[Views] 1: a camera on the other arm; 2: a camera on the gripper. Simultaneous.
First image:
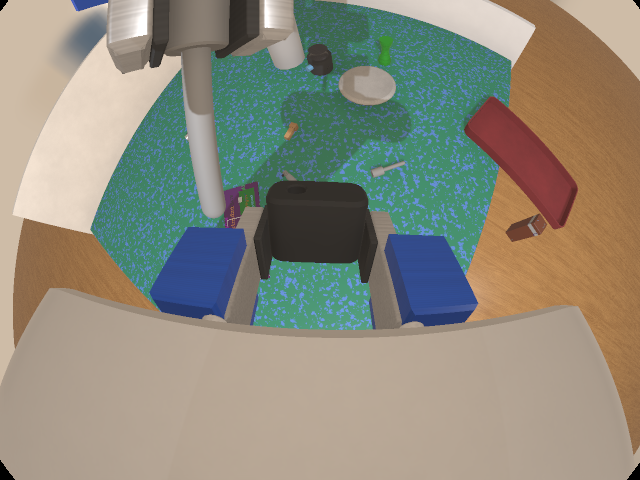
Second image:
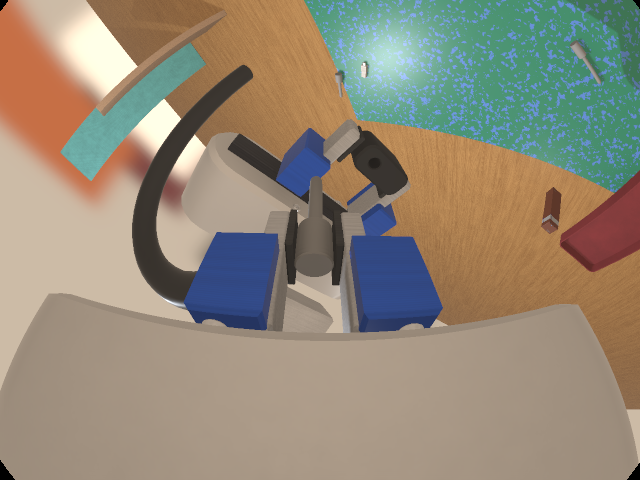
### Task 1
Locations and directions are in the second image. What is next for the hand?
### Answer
Move the grasped piece 2.94 cm right and 0.05 cm towards the camera. Then slide it straight in.
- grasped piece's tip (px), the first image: [215, 216]
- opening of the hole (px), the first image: [296, 188]
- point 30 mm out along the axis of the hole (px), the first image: [297, 91]
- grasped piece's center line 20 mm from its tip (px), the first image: [201, 130]
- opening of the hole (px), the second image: [374, 163]
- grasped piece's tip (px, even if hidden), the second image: [316, 179]
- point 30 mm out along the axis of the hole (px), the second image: [388, 197]
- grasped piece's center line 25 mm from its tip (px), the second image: [315, 210]
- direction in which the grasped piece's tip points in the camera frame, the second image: [0.00, -0.68, 0.73]
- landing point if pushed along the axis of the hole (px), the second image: [316, 174]
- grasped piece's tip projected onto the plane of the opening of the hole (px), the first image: [219, 231]
